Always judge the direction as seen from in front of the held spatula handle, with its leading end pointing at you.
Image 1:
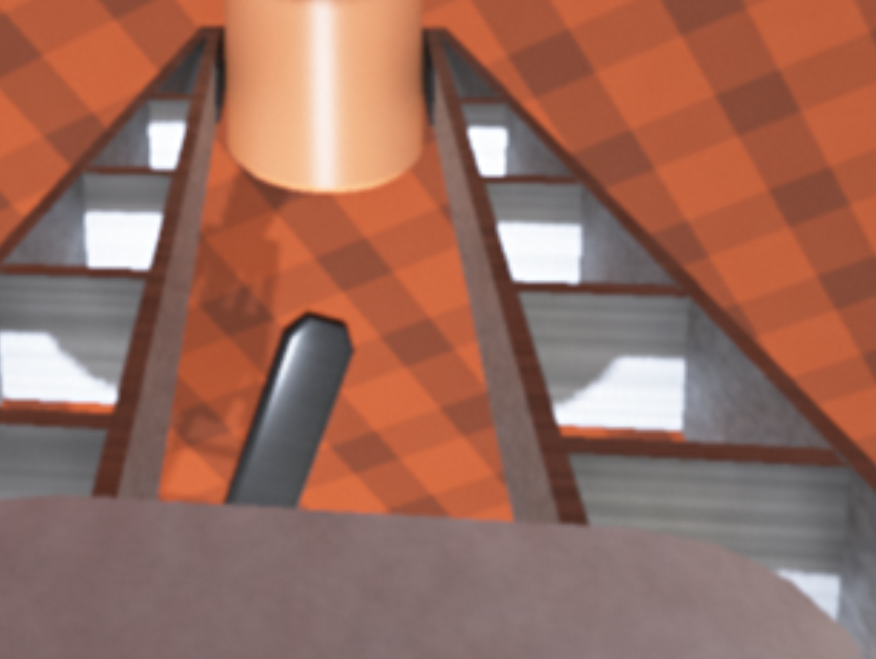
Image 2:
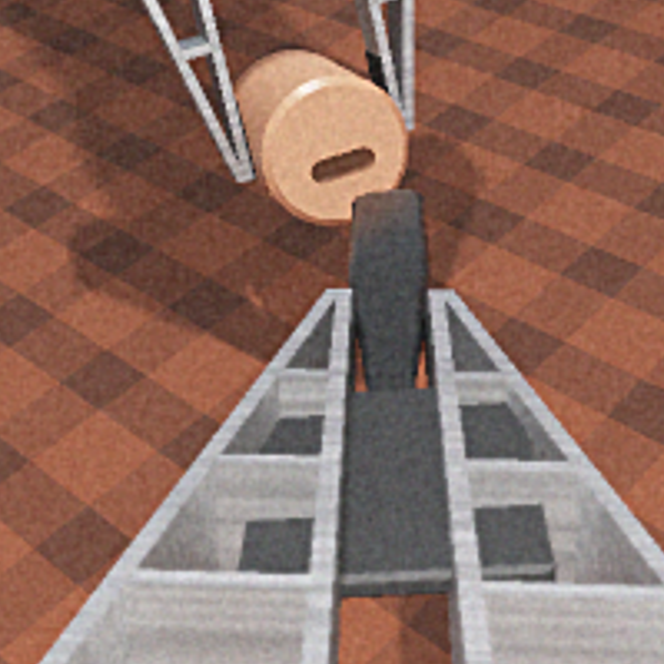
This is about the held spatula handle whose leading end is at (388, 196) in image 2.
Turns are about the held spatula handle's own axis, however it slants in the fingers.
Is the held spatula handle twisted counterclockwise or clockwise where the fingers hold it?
Clockwise

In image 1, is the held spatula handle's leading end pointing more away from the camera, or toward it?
Toward

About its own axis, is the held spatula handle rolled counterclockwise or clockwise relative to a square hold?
Clockwise
